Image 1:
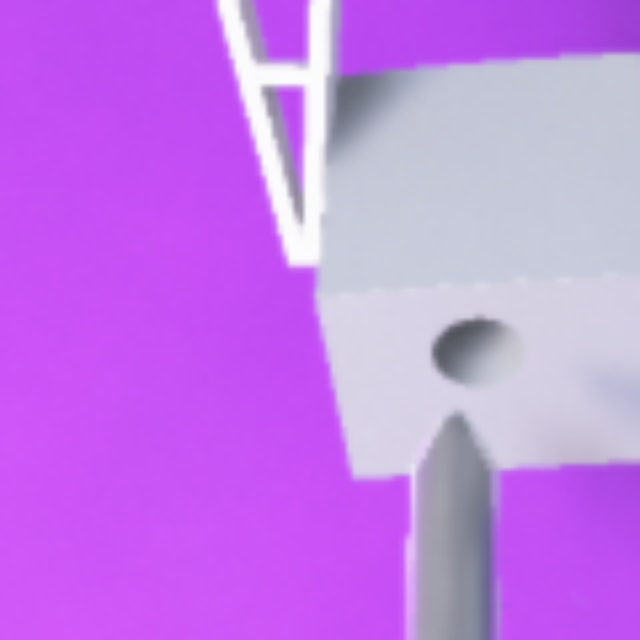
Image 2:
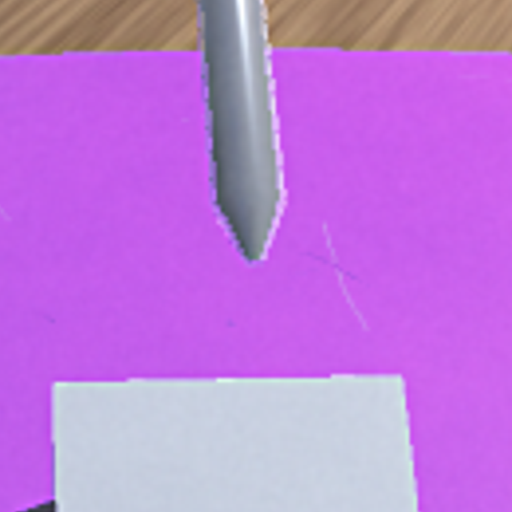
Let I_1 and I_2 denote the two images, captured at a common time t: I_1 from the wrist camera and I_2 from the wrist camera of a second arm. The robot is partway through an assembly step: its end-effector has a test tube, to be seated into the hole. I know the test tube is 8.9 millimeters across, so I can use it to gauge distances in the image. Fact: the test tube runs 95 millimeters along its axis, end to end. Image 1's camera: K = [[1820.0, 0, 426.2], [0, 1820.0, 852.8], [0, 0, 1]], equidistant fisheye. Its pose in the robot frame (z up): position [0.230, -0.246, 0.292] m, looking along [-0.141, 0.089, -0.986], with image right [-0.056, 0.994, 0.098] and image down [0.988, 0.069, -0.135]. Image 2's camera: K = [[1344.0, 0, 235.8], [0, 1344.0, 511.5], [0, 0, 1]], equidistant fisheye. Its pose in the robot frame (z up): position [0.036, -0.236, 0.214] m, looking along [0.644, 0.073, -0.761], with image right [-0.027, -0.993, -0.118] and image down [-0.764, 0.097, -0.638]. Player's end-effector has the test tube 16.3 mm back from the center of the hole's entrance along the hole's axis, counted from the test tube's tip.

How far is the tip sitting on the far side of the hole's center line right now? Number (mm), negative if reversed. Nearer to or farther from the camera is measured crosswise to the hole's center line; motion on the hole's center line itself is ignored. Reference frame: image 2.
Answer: -5.9
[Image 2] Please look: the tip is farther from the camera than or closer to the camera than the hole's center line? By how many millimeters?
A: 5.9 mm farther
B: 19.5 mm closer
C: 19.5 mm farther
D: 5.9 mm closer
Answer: D
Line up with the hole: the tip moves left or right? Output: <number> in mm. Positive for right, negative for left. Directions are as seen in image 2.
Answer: -3.2
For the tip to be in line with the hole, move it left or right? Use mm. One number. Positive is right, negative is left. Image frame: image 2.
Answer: -3.2
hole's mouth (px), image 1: [479, 353]
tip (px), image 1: [454, 414]
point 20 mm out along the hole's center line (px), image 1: [480, 479]
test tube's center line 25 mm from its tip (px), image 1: [454, 596]
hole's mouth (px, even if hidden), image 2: [239, 412]
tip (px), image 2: [254, 263]
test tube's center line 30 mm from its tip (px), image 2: [235, 57]
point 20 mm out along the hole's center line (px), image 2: [227, 260]
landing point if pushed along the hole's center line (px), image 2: [265, 391]
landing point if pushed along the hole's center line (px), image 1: [454, 313]
